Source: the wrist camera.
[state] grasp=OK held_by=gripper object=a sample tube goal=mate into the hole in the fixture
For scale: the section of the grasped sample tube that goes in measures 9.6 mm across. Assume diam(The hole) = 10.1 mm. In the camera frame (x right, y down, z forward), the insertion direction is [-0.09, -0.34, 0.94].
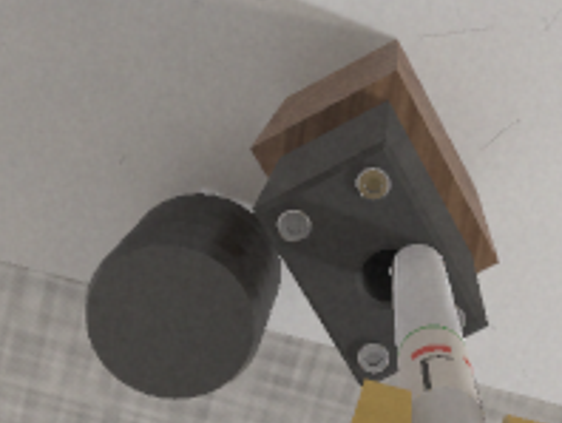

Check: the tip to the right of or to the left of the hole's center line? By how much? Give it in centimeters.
Right, 0.5 cm
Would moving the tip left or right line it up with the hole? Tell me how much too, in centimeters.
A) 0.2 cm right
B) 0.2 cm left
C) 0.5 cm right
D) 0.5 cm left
D
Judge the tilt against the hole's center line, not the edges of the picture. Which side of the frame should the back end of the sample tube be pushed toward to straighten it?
Left
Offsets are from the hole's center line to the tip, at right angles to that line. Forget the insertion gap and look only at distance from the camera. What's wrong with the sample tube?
Too close to the camera.
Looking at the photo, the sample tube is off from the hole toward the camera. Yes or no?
Yes
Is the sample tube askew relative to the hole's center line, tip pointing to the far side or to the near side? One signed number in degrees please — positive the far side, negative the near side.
1
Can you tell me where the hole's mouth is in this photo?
(389, 277)
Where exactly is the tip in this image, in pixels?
(417, 268)
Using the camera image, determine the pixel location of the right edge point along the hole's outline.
(417, 277)
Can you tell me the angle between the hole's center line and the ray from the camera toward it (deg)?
17°
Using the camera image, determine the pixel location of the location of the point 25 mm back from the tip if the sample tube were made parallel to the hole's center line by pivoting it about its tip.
(420, 315)
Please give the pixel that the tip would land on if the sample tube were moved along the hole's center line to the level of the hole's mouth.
(417, 268)
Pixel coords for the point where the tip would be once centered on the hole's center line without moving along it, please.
(389, 278)
